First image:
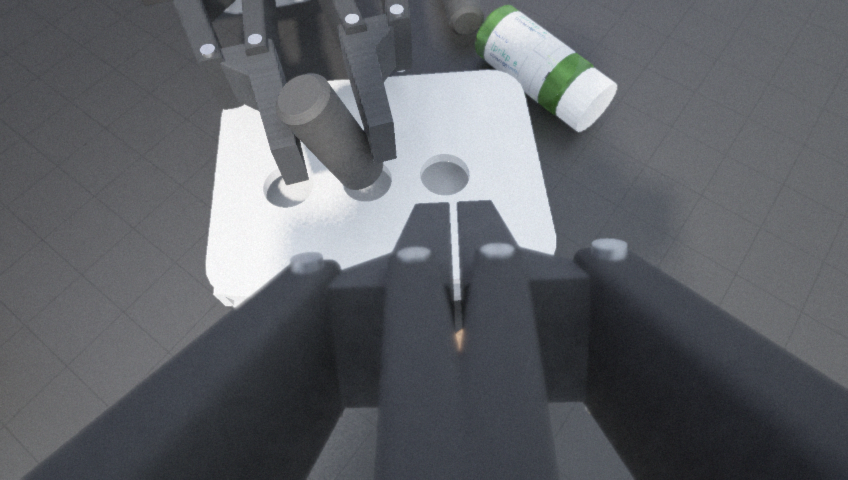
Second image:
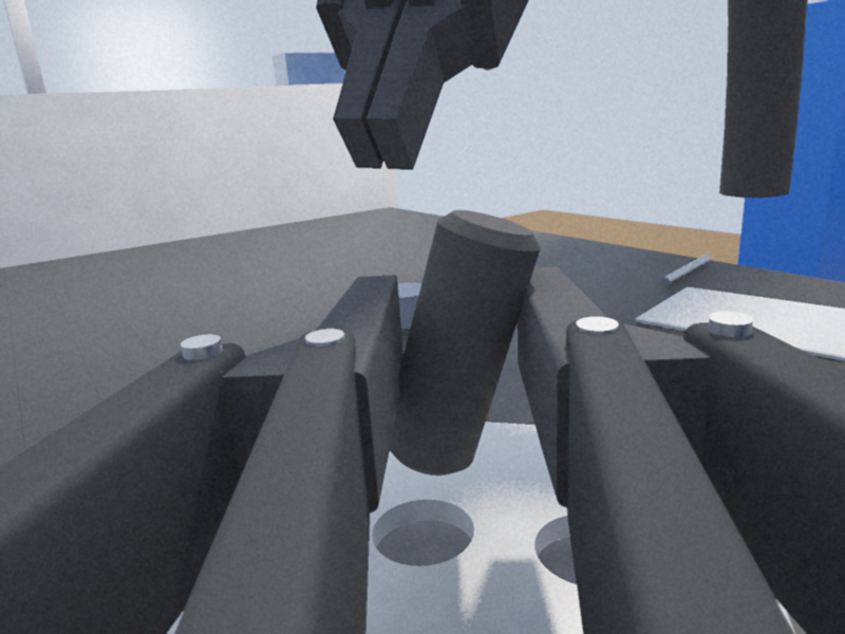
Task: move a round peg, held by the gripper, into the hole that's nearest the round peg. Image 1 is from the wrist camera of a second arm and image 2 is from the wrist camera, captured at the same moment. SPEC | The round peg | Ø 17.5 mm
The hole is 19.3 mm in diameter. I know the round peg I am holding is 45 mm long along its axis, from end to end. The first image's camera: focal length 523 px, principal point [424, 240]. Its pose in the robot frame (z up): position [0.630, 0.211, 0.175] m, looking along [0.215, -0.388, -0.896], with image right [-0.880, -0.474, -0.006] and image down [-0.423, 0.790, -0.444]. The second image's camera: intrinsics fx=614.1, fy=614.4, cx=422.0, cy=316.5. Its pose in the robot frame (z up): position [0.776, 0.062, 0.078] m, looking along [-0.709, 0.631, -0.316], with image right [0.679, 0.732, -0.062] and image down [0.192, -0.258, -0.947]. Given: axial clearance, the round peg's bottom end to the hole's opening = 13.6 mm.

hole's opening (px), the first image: [366, 180]
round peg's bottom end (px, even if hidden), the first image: [362, 170]
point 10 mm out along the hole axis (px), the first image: [364, 165]
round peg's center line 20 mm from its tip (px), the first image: [338, 141]
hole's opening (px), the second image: [423, 530]
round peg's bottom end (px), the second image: [426, 453]
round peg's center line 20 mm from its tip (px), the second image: [453, 358]
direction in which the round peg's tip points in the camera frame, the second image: [-0.24, 0.91, 0.33]
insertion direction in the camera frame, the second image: [0.06, 0.95, 0.32]
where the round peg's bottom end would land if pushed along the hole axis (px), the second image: [430, 514]
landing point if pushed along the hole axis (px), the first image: [366, 190]
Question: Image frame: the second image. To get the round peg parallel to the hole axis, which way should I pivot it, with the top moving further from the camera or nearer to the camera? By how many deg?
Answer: 2° further
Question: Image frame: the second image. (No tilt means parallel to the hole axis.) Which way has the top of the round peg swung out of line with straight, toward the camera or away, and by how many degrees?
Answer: Toward the camera, 2°
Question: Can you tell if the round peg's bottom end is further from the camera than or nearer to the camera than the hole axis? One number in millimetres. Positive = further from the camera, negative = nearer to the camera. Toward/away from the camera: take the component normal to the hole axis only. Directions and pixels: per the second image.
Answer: +4
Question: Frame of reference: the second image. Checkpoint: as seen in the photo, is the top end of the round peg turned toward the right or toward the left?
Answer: right
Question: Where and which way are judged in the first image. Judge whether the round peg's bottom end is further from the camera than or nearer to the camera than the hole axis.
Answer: nearer
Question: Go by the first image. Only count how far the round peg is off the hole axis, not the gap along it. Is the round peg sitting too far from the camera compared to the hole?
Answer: No
